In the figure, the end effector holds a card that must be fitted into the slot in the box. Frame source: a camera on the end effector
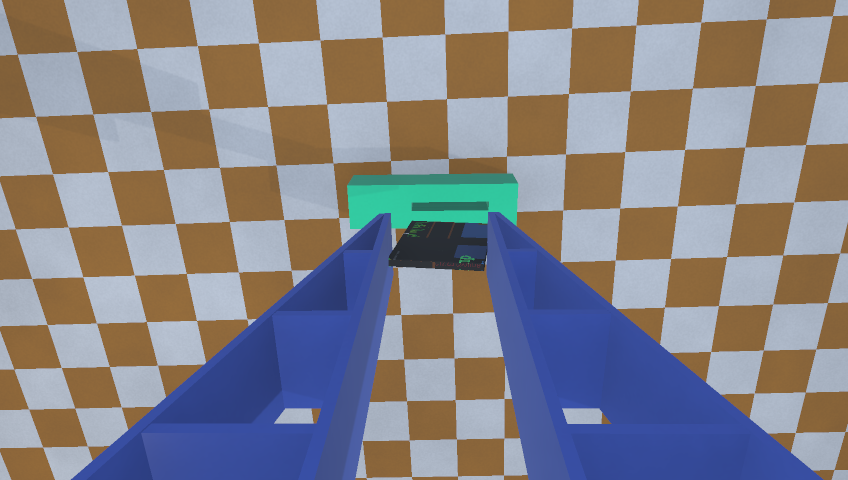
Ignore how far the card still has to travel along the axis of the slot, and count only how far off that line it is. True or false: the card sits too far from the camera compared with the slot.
True
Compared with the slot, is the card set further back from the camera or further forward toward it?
Further back
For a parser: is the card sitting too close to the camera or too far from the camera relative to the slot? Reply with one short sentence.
It is too far from the camera.
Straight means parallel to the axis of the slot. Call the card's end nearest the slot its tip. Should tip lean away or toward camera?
toward
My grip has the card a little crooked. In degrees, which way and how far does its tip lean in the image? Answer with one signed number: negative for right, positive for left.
-8°
